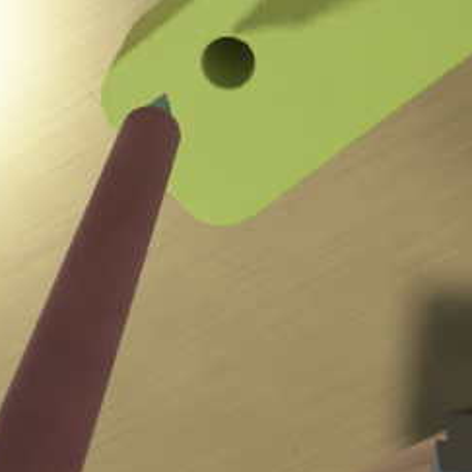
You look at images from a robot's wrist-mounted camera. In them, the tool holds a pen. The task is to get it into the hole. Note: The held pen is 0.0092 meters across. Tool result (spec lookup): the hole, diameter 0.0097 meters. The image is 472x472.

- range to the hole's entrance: 23.2 cm
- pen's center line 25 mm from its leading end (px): [145, 148]
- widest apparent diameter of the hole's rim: 54 px
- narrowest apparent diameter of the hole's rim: 51 px
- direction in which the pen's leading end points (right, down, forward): [0.01, -0.46, 0.89]
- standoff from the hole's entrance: 0.0197 m
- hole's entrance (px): [228, 63]
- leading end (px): [164, 96]
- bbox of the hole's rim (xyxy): [202, 36, 255, 88]

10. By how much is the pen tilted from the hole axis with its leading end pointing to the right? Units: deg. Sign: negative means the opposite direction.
0
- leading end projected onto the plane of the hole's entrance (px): [177, 61]
